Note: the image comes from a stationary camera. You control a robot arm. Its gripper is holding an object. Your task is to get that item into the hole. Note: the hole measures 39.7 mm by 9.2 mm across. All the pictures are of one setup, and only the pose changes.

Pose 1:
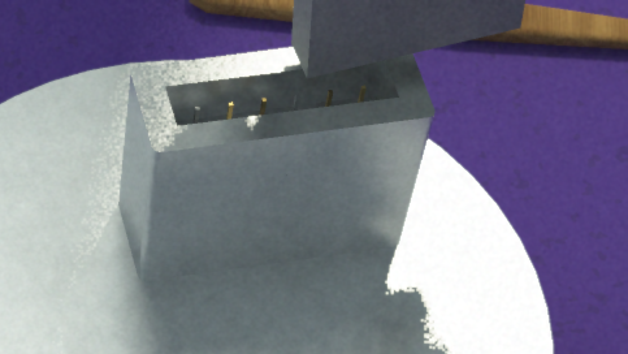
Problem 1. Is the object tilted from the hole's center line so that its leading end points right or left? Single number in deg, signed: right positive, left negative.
5
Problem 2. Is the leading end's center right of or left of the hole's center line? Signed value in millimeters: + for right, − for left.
19

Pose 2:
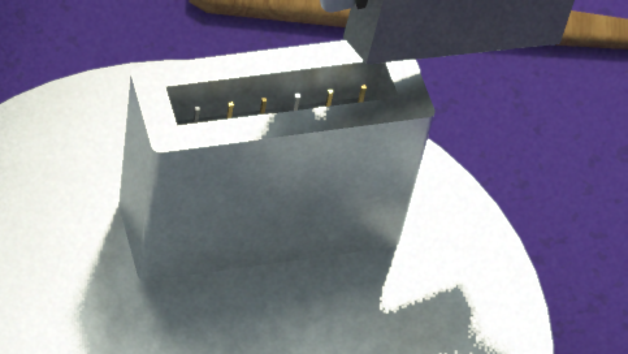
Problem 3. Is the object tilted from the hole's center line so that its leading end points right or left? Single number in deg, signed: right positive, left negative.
-2
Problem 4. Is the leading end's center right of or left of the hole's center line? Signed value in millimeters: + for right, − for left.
27
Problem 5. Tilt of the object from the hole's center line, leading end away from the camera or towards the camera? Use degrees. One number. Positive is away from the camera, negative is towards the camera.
-16

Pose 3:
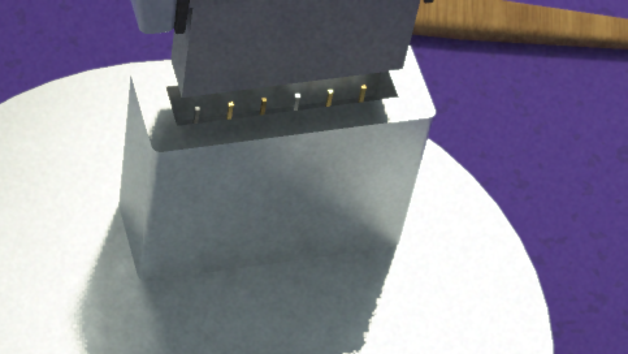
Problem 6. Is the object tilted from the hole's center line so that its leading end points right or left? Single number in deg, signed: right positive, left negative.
0
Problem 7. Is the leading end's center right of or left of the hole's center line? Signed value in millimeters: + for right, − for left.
0
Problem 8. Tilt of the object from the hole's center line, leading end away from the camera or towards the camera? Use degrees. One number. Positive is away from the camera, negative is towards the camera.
0

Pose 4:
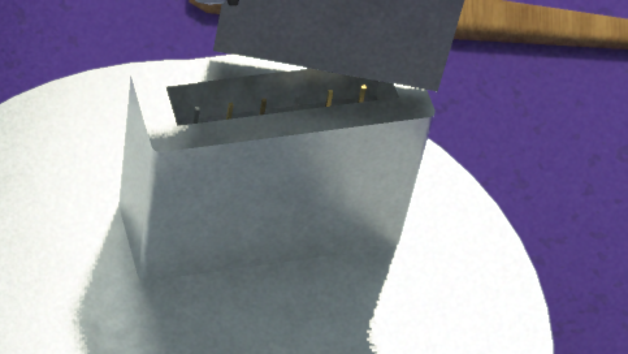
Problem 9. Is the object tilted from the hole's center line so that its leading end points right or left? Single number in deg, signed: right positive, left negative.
-2
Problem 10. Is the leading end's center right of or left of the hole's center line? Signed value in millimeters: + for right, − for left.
6
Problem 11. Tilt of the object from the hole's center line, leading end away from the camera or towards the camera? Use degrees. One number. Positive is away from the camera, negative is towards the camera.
-8

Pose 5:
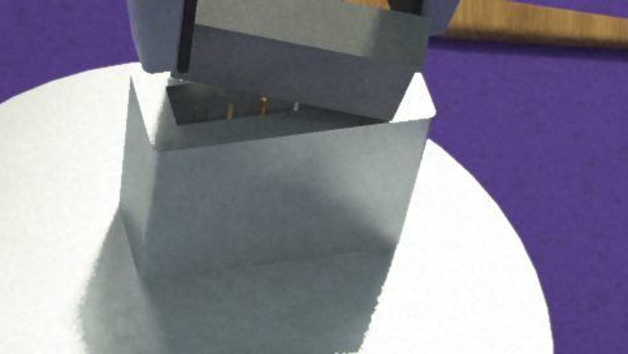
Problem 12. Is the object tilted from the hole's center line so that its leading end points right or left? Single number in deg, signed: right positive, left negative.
-3
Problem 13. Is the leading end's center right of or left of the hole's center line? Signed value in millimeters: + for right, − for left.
0
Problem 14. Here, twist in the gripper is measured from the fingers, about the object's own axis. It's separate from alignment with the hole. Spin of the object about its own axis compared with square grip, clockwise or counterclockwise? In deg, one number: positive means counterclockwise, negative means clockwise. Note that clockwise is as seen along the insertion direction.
-22
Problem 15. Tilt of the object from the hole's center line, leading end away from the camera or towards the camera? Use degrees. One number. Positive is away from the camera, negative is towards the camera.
19

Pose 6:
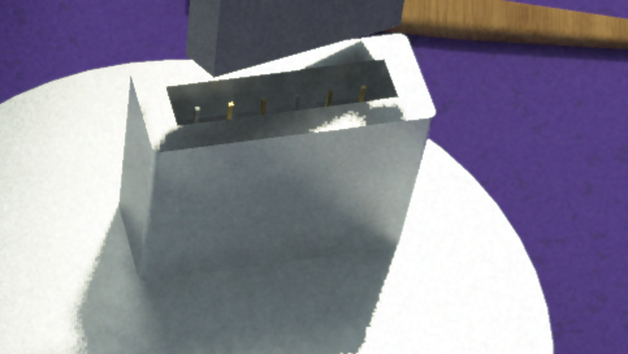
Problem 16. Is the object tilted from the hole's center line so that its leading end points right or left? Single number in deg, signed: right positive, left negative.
3
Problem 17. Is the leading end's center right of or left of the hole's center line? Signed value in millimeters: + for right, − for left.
1
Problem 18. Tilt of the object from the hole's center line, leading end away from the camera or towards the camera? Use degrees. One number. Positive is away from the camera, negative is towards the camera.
-17

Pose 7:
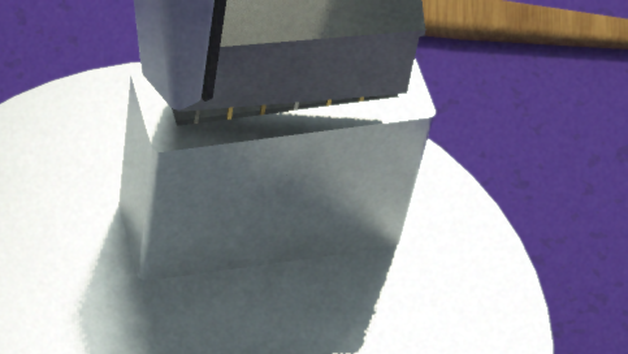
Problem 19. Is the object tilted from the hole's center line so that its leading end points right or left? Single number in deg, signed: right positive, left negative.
2
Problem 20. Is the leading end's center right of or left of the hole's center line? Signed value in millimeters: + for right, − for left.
1
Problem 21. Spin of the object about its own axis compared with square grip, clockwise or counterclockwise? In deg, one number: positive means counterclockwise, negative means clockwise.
-28
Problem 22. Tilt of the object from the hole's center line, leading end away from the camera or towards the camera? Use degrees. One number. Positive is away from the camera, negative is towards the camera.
17

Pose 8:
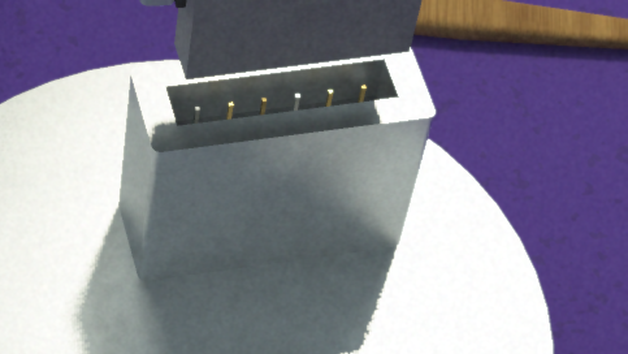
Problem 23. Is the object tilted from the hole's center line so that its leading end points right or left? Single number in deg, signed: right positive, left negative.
0
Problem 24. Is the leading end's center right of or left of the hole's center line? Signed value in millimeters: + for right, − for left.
0
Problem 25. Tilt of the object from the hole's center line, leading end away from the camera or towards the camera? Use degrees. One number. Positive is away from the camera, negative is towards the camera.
-1
